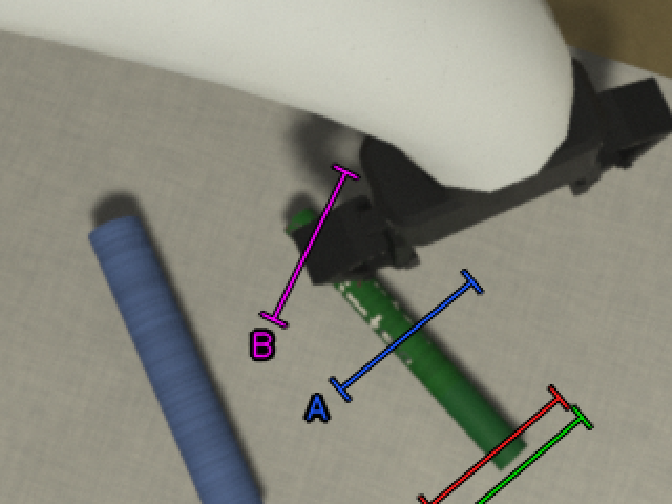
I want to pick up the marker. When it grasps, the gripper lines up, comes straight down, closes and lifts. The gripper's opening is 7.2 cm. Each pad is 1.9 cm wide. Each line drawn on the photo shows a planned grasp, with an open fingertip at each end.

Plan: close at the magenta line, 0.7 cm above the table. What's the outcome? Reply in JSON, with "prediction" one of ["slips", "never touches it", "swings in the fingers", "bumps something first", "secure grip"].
{"prediction": "secure grip"}
